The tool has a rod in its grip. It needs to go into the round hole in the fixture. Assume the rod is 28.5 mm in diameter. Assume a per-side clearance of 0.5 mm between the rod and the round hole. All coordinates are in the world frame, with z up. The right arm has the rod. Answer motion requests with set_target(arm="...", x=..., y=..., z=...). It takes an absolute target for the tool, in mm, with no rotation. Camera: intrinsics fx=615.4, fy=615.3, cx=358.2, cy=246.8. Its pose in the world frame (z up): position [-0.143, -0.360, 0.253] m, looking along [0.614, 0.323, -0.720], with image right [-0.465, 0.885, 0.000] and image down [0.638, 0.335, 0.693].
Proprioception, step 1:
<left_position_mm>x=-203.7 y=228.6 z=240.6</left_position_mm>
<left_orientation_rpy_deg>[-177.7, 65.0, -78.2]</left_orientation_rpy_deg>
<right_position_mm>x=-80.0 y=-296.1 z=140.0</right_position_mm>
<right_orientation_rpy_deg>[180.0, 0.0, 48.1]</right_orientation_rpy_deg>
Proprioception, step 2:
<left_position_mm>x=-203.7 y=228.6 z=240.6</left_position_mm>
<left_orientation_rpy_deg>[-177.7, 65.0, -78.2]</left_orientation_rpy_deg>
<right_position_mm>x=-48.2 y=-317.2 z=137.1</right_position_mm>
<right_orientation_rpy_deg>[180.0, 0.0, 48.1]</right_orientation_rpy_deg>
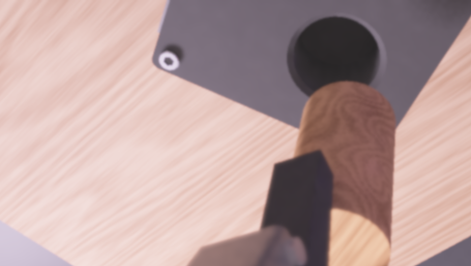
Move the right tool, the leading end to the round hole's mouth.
set_target(arm="right", x=-50.0, y=-323.2, z=106.4)
